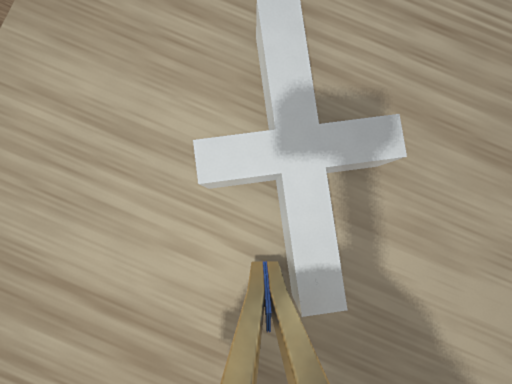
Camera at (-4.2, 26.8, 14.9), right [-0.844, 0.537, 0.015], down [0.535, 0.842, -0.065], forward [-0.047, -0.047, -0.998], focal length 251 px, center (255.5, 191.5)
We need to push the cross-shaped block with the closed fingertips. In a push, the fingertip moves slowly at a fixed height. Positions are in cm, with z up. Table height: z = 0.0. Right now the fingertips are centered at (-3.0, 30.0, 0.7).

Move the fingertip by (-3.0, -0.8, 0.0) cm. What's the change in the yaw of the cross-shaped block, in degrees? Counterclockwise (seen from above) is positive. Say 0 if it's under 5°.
14
